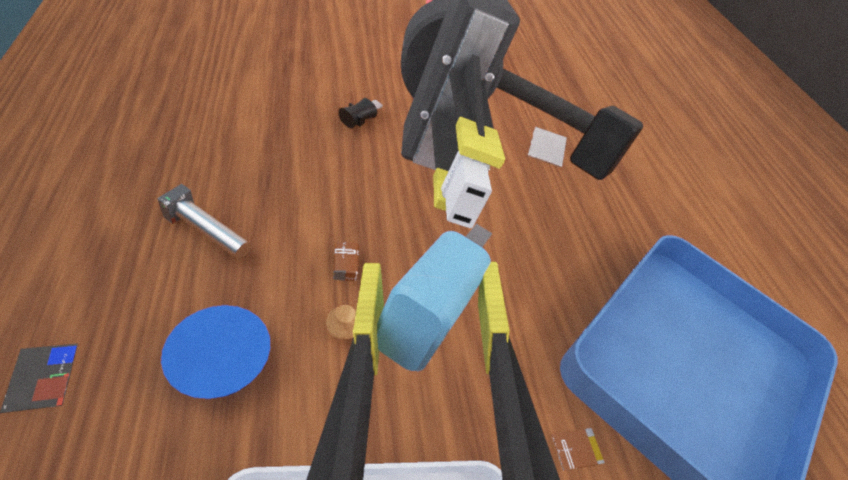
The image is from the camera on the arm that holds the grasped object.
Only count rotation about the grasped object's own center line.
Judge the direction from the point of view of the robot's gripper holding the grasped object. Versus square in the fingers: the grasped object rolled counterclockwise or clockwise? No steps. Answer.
clockwise

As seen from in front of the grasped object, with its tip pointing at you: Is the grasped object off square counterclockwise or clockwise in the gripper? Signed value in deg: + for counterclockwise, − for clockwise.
22

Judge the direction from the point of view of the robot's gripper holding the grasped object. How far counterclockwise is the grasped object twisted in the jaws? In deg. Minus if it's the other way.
-22

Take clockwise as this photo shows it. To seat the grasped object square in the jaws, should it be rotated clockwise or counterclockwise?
counterclockwise
